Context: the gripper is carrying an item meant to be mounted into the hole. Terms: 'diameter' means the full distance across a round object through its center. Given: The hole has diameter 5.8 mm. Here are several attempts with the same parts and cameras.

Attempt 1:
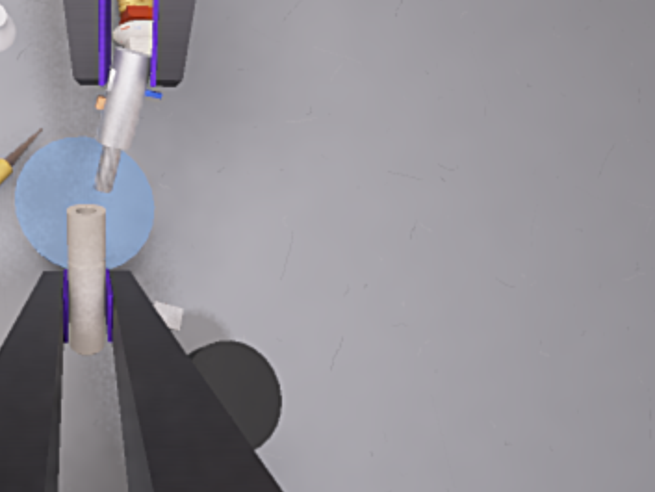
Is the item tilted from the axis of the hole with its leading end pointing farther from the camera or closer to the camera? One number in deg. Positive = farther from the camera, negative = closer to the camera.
2
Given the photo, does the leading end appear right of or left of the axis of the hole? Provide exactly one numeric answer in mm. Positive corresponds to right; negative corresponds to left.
4.6
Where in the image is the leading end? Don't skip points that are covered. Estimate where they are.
(102, 189)
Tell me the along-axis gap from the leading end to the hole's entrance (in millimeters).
7.2 mm

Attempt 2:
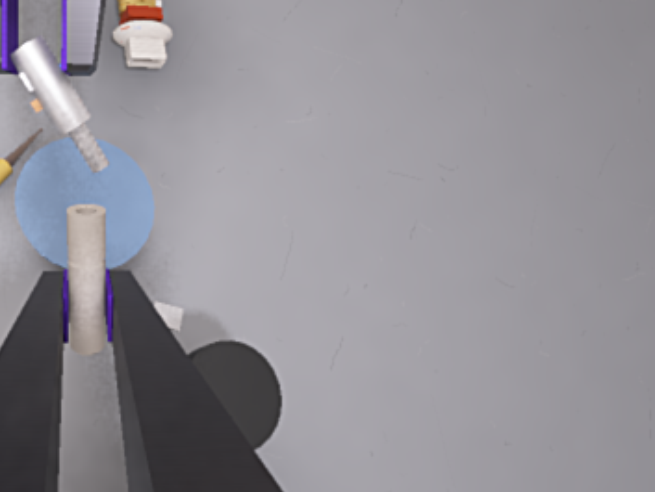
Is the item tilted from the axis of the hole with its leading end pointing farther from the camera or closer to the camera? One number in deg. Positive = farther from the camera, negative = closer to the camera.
-4
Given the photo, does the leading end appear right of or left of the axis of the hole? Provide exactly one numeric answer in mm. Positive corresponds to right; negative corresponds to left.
4.3
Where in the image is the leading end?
(101, 168)
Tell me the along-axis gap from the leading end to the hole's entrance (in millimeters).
13.0 mm

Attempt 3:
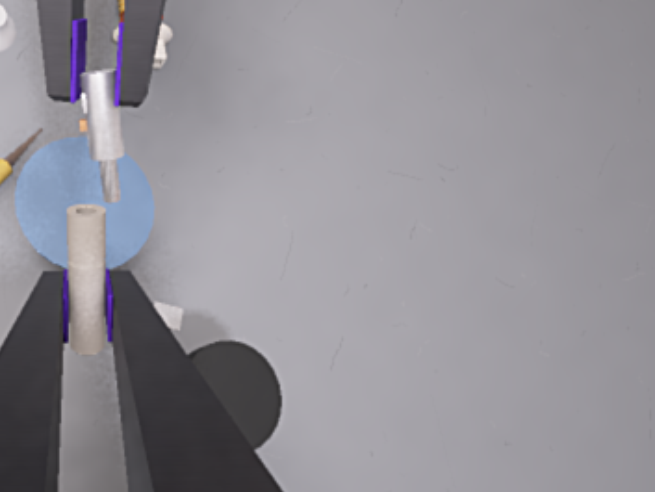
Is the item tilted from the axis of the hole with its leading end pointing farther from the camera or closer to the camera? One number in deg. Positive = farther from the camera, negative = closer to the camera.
-2
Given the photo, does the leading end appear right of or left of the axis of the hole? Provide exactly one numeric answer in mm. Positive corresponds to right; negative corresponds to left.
7.6
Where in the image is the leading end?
(112, 200)
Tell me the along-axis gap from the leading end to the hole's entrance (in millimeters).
0.5 mm

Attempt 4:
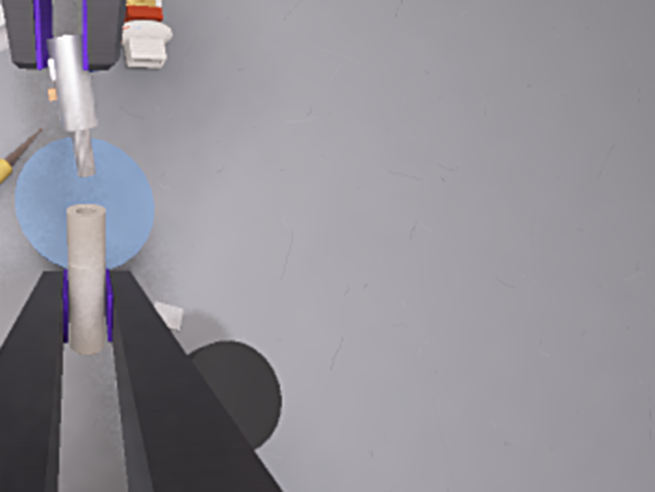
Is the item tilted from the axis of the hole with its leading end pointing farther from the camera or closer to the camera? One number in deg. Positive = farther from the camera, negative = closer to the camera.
-4
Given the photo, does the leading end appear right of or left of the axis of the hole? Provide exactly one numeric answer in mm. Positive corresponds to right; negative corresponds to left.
0.3
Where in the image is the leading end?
(87, 174)
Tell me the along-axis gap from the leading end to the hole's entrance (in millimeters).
10.0 mm

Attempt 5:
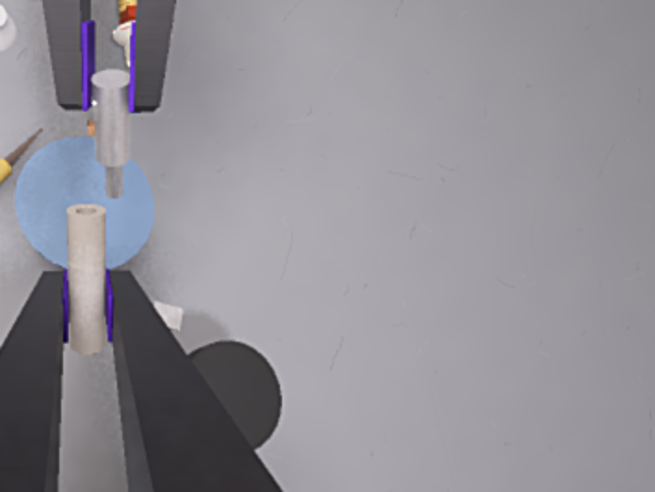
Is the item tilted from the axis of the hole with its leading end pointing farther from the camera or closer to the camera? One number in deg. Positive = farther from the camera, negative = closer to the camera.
20
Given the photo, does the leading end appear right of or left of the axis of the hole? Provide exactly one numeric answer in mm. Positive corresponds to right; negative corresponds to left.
8.2
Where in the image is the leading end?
(114, 193)
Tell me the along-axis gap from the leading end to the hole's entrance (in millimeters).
2.3 mm

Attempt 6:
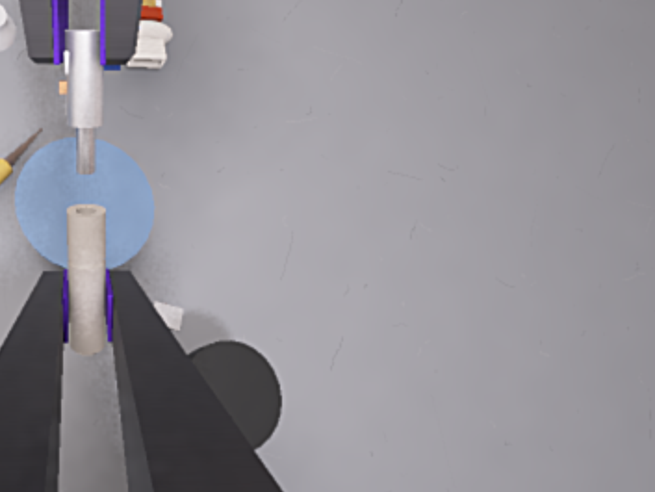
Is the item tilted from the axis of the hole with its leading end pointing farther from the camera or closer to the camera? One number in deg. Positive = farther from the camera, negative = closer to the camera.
0
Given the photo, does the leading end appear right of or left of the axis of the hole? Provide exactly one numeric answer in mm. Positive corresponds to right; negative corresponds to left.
0.0
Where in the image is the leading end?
(85, 172)
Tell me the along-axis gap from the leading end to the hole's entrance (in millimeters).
11.3 mm

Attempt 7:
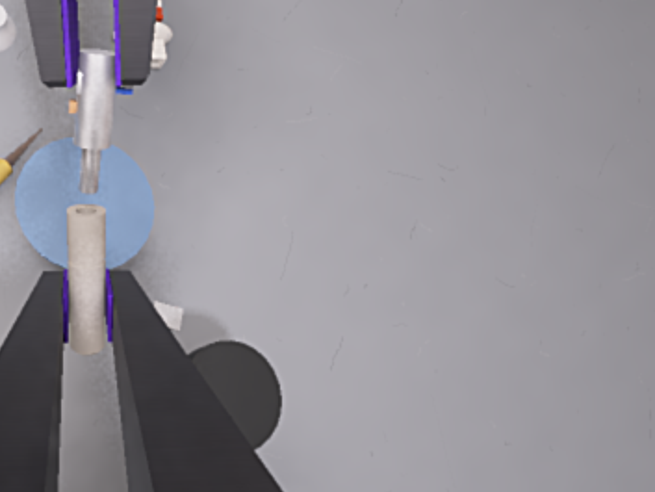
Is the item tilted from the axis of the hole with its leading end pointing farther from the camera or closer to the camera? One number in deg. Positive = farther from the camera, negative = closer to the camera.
3
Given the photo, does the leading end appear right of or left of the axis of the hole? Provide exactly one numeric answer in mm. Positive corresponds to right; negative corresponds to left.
0.7
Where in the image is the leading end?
(88, 190)
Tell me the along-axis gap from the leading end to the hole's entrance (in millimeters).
6.5 mm

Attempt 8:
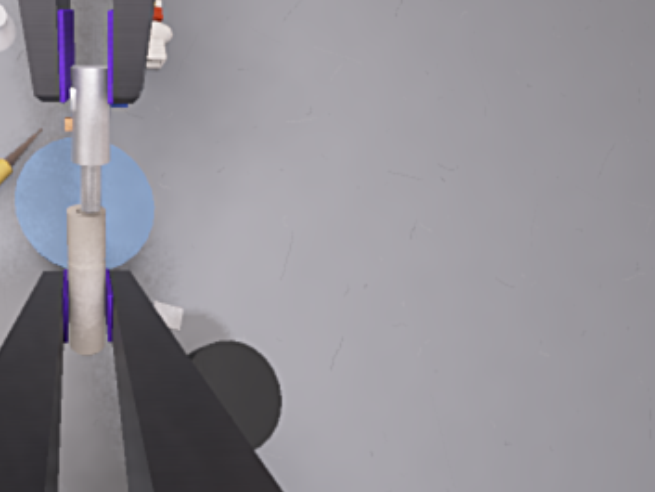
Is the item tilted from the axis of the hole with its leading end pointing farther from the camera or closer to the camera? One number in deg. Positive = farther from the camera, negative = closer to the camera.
-2
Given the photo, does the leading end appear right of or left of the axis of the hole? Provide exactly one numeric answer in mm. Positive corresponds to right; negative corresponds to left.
1.3
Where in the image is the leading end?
(90, 209)
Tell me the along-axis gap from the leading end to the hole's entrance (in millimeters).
3.1 mm
